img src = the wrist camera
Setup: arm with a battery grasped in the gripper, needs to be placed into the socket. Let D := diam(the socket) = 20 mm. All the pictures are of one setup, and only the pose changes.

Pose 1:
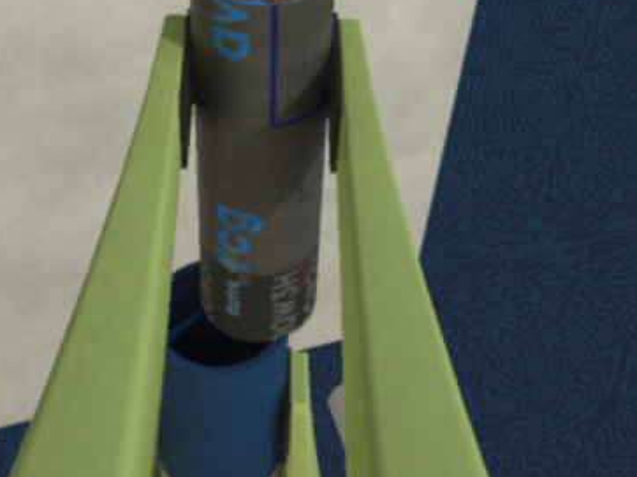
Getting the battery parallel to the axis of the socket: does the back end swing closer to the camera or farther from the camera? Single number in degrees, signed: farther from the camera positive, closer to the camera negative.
-2
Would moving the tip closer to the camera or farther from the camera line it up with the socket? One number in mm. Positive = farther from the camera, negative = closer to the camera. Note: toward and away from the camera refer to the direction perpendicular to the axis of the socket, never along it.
-0.5
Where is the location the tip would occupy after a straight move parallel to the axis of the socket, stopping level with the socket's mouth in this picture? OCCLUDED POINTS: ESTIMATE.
[258, 311]
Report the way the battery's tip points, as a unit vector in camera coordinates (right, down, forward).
[-0.01, 0.77, 0.64]

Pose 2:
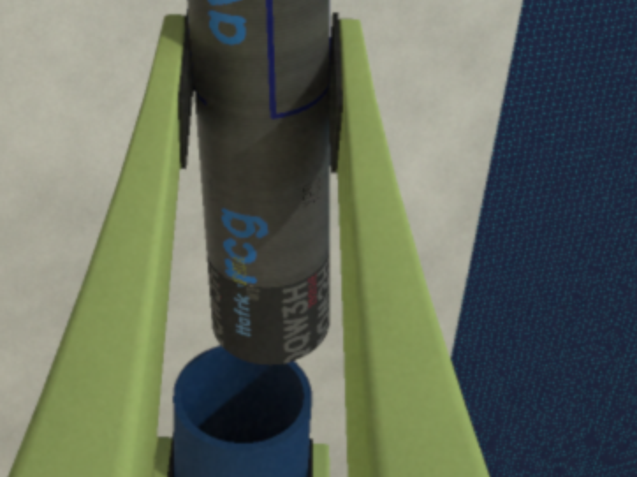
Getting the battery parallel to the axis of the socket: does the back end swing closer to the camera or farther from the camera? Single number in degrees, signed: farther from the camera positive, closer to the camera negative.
1
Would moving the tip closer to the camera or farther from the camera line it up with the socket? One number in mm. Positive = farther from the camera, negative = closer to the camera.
0.1
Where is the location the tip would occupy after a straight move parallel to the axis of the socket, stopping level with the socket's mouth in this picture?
[268, 395]
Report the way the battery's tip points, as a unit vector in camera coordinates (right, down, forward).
[0.03, 0.84, 0.54]

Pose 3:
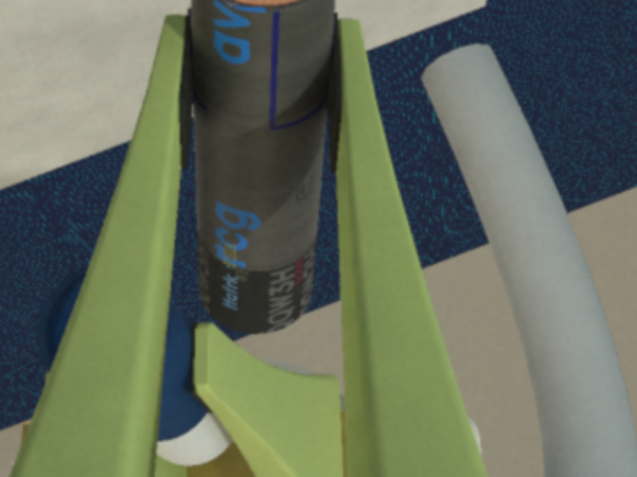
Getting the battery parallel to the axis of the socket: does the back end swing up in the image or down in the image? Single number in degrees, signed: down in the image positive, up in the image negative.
20
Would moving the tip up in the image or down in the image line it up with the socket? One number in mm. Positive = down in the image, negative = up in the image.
4.4
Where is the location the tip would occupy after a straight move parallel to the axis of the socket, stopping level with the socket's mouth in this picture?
[258, 293]
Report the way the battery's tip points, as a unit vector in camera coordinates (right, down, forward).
[-0.02, 0.75, 0.67]

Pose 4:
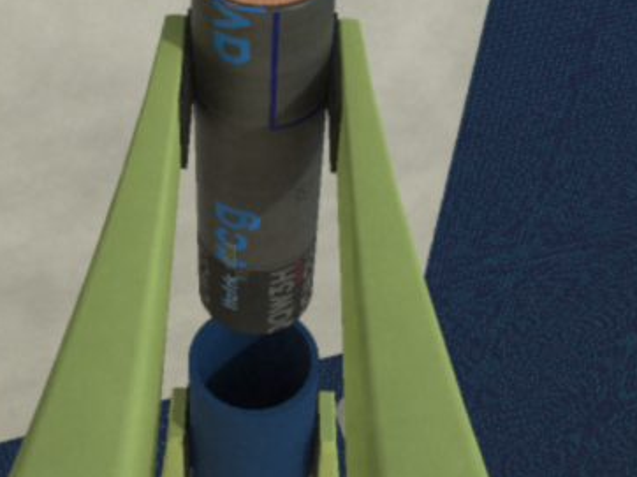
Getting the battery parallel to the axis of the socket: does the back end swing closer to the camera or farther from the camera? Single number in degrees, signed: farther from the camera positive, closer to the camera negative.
0
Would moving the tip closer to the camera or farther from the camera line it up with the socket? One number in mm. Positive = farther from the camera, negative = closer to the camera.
0.0
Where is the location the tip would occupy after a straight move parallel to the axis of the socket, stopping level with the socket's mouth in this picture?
[253, 358]
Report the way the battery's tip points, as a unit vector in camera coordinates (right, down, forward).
[-0.02, 0.75, 0.67]

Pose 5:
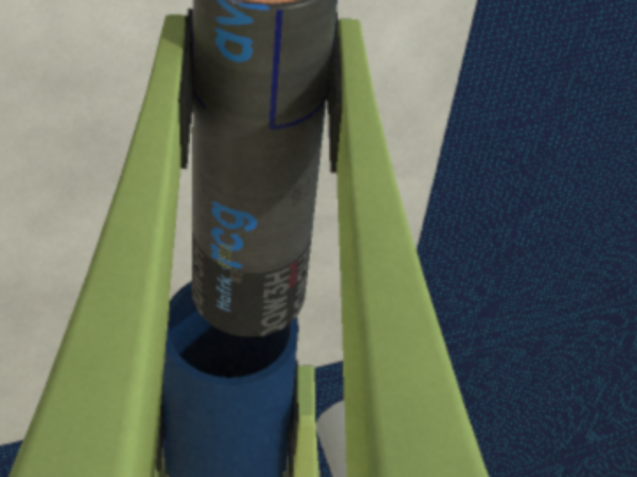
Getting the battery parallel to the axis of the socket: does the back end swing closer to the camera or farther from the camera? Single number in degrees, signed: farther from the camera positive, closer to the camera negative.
1
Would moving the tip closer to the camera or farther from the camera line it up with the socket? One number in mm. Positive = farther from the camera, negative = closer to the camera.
-0.9
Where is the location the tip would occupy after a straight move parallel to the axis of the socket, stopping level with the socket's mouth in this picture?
[247, 321]
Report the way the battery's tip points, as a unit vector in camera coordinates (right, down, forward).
[-0.04, 0.75, 0.66]

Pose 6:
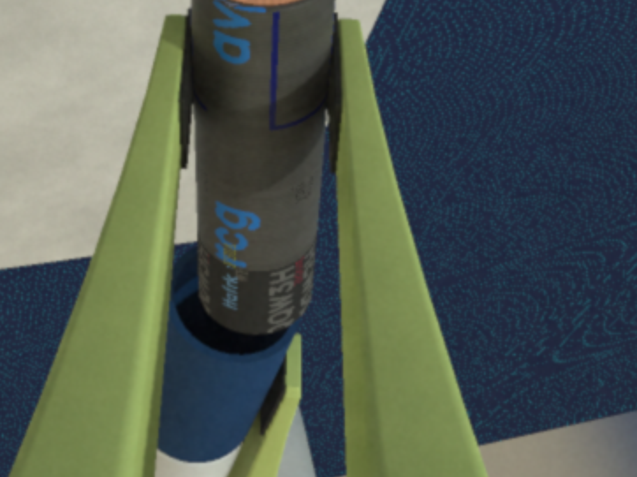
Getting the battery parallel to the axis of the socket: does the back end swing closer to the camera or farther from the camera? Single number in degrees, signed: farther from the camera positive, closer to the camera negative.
-3
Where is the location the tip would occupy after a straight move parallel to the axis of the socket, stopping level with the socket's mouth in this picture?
[250, 300]
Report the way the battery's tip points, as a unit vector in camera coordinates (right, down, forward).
[-0.02, 0.75, 0.67]

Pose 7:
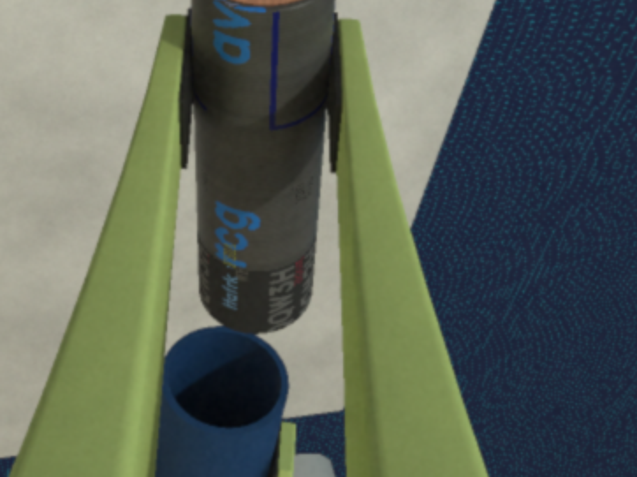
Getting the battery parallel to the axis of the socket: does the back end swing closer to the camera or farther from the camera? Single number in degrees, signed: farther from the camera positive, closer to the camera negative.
4
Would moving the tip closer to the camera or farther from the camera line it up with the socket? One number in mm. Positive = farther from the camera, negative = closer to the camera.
0.8
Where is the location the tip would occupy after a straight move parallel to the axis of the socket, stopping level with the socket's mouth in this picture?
[235, 384]
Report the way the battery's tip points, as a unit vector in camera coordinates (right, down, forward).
[-0.02, 0.75, 0.67]
